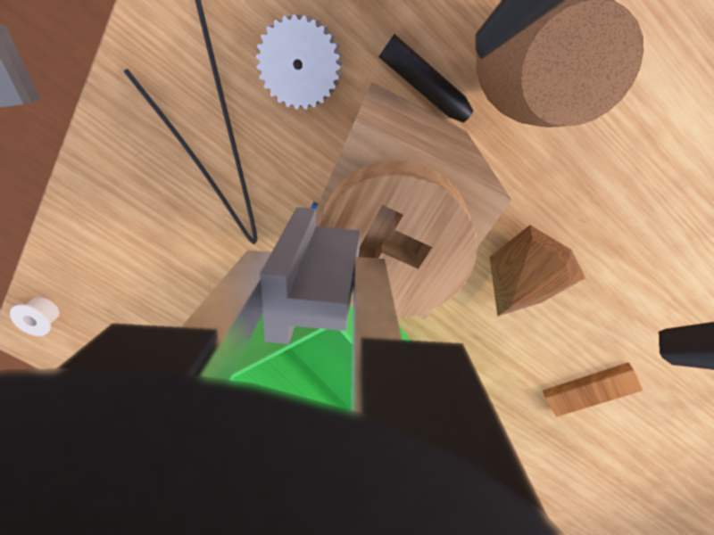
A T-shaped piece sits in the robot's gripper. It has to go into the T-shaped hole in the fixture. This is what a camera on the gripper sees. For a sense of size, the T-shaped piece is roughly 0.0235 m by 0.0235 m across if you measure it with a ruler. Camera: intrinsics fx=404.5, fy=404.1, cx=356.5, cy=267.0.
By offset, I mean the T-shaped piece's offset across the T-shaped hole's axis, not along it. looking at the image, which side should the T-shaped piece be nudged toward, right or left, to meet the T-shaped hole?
right

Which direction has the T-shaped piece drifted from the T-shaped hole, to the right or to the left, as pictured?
It has drifted to the left.

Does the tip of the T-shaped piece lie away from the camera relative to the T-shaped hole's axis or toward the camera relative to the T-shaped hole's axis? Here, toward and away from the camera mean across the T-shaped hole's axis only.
toward

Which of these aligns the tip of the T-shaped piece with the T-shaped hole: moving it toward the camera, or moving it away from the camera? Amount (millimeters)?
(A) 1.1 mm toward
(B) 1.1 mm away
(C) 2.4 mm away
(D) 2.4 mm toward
C

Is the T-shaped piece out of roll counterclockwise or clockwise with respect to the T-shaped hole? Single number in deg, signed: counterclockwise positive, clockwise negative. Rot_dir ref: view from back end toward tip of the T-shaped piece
21.4

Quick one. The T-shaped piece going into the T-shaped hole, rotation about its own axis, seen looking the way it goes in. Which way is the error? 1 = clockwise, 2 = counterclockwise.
2

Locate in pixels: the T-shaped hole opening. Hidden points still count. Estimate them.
(396, 245)

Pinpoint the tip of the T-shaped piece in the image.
(328, 239)

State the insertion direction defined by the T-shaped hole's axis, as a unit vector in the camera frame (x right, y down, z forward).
[0.08, -0.51, 0.85]

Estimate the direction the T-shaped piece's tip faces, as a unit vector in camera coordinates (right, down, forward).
[0.08, -0.51, 0.85]

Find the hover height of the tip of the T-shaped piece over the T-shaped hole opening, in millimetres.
8.0 mm

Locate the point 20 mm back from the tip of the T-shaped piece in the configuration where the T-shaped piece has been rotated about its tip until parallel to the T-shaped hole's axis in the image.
(319, 266)

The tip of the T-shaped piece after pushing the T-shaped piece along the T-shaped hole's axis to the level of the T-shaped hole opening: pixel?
(331, 229)

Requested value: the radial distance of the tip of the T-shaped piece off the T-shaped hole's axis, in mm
26.3 mm
